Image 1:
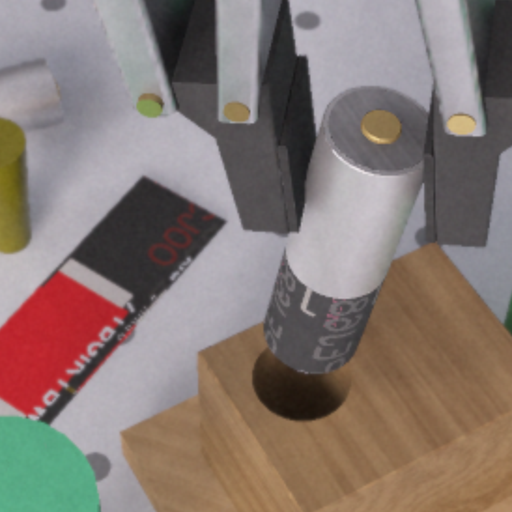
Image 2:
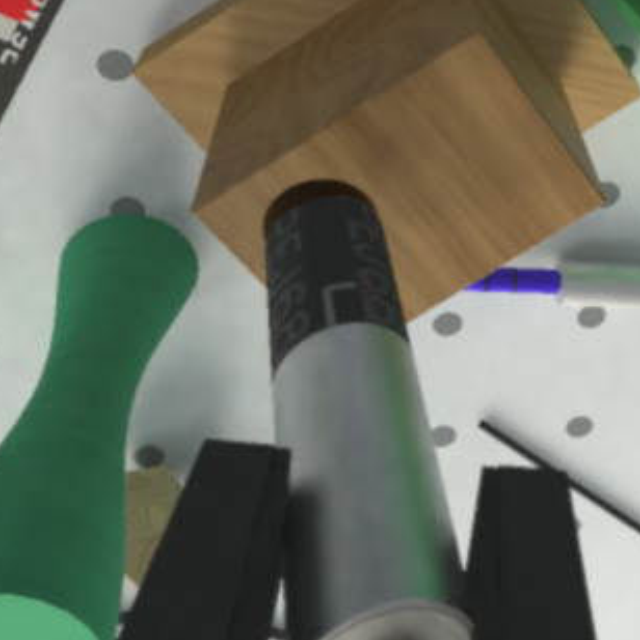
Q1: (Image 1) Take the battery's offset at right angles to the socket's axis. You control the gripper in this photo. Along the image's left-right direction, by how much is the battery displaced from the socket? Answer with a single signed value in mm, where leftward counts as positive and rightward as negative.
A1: -1.4 mm
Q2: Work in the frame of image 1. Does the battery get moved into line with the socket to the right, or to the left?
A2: left
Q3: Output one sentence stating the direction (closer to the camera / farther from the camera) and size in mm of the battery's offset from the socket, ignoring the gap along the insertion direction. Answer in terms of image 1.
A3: The battery is 4.9 mm farther from the camera.
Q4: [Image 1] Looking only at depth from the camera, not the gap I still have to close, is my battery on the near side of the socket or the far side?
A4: It's on the far side.
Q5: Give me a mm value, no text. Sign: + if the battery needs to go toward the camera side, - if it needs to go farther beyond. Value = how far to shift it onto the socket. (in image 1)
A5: 4.9
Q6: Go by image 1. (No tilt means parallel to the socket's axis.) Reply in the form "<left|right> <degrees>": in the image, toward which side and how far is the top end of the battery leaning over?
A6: right 8
